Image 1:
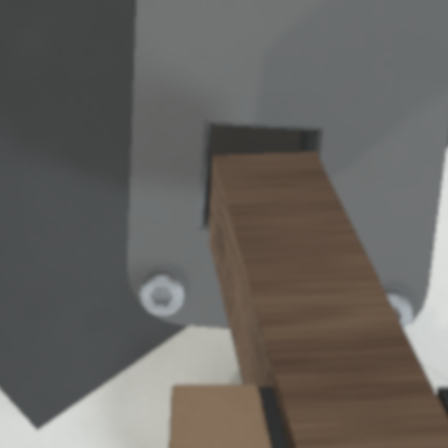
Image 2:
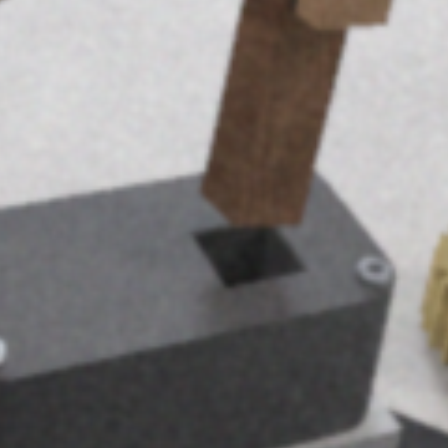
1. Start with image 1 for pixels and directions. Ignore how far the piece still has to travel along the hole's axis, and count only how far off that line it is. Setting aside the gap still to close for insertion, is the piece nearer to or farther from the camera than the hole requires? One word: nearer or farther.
nearer

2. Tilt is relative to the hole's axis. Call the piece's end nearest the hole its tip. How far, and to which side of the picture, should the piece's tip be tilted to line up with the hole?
9° to the right

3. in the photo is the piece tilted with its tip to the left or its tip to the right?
left

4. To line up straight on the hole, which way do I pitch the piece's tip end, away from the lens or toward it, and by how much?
Away from the lens, 14°
